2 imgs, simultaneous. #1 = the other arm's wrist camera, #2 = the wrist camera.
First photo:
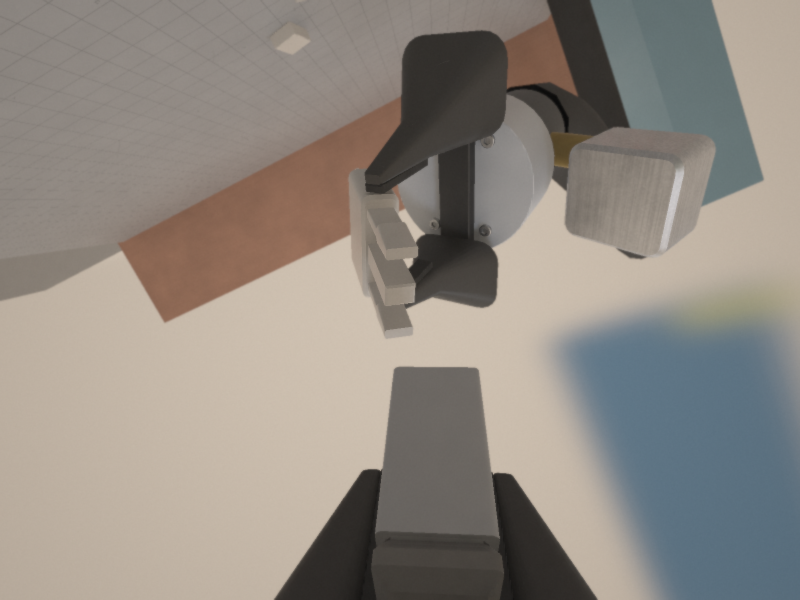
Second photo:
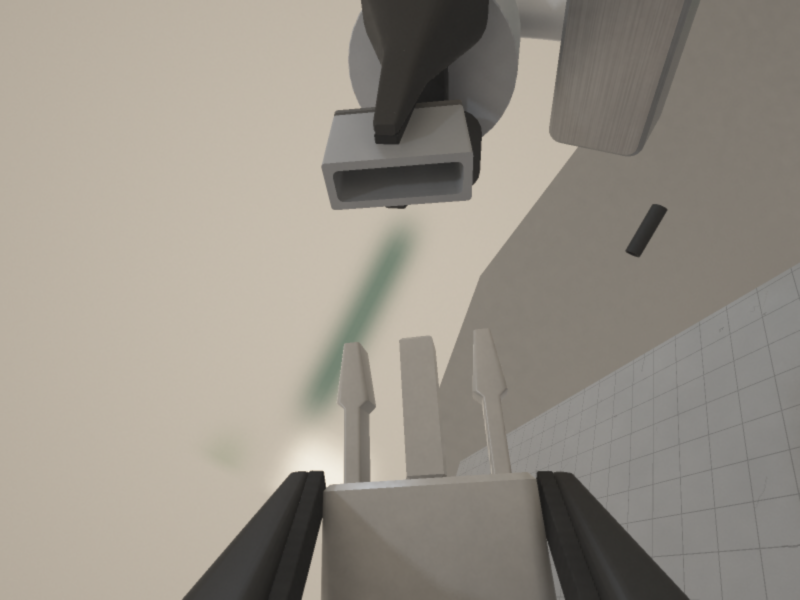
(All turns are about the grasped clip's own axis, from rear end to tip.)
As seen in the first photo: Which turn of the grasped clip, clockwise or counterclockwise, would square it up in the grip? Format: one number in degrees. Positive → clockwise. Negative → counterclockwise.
-6
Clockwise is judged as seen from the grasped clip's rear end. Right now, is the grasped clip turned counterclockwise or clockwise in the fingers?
counterclockwise
